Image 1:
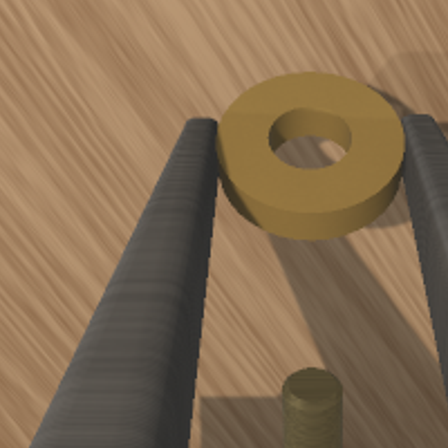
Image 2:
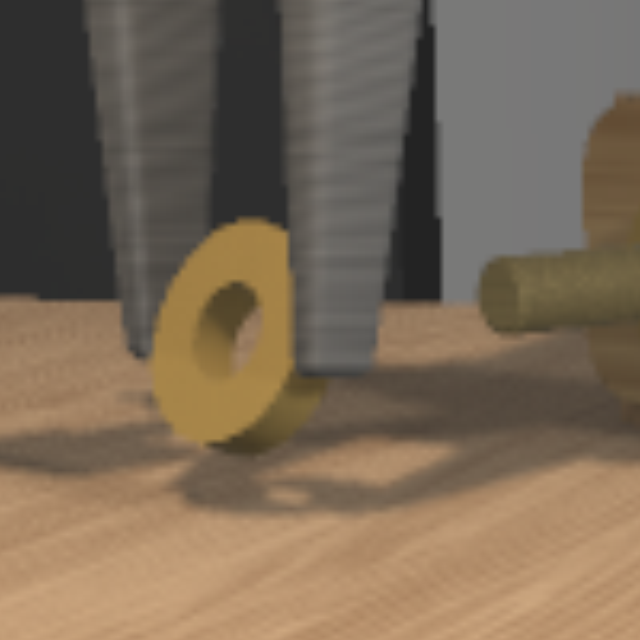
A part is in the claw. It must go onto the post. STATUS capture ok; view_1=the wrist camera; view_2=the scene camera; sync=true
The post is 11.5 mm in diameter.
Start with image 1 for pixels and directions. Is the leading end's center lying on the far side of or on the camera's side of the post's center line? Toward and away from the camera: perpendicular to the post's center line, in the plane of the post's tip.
Far side
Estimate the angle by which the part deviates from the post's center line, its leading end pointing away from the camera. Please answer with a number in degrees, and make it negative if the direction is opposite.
+21.5
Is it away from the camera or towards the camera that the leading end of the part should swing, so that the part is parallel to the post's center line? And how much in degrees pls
21.5° towards
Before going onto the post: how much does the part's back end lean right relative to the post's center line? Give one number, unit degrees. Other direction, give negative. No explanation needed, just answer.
+0.3
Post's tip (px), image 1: (312, 384)
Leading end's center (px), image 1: (309, 165)
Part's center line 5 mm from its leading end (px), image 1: (309, 146)
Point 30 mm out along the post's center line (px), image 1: (311, 248)
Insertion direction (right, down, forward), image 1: [0.02, 0.93, 0.37]
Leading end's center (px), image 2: (266, 347)
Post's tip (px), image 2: (498, 297)
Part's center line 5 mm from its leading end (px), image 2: (240, 337)
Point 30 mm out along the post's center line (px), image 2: (343, 312)
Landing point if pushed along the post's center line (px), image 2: (499, 323)
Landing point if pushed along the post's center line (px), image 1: (311, 370)
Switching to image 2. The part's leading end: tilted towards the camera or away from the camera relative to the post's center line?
Away
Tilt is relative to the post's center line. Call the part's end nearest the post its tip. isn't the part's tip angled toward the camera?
no
